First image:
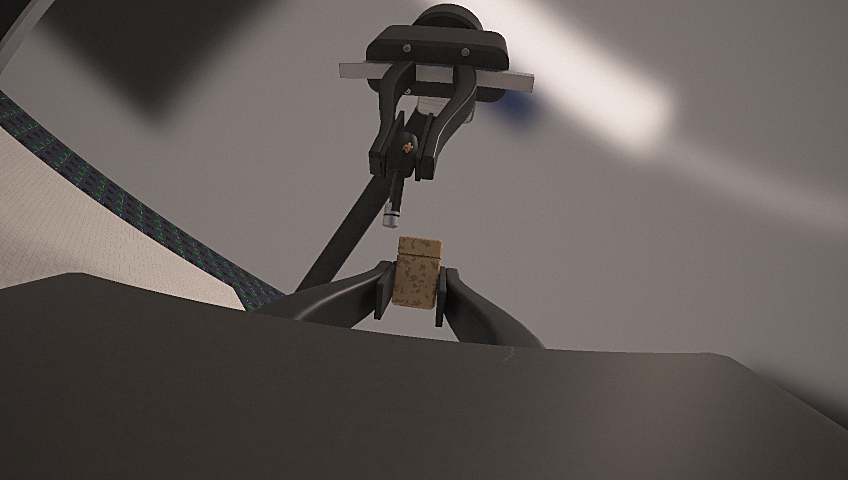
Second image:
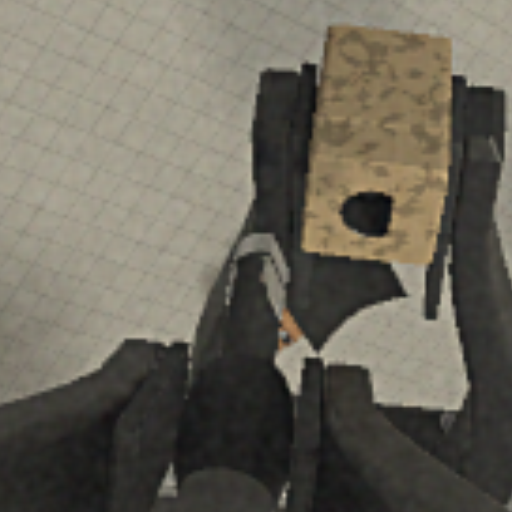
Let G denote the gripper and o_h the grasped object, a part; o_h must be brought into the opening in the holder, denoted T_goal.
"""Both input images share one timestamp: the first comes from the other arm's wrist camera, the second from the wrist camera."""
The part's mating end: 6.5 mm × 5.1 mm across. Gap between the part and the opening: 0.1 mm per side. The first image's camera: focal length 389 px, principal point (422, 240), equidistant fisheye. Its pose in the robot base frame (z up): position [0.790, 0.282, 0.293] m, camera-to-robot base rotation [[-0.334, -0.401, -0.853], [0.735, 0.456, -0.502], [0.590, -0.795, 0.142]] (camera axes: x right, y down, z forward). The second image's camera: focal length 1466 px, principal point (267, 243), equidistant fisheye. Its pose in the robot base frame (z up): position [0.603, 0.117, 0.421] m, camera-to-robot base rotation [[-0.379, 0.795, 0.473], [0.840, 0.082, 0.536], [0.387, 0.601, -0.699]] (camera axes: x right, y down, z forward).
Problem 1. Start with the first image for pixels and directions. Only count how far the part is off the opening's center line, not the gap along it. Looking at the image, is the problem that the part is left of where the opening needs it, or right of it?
It's left of it.
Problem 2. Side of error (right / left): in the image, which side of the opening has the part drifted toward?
Left
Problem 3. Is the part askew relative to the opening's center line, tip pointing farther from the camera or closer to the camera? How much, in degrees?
5° closer
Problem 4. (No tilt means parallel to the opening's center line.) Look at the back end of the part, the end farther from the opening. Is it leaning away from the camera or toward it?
Away
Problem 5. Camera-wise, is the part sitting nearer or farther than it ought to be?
nearer
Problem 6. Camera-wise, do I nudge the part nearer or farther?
farther
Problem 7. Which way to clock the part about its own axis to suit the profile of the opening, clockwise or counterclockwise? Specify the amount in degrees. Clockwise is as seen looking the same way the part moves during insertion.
23° clockwise
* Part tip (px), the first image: (391, 226)
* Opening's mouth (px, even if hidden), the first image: (422, 240)
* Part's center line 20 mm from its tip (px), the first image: (399, 173)
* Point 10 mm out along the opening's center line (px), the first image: (425, 212)
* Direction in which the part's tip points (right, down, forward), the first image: [-0.13, 0.98, -0.17]
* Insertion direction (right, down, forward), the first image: [-0.12, 0.99, -0.08]
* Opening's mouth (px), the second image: (372, 214)
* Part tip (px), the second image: (265, 254)
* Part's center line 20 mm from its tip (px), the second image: (243, 387)
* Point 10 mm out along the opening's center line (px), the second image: (366, 282)
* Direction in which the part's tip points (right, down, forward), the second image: [0.10, -0.65, 0.75]
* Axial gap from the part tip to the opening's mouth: 3.1 mm
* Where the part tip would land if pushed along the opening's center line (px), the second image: (268, 234)
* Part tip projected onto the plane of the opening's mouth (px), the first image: (390, 235)
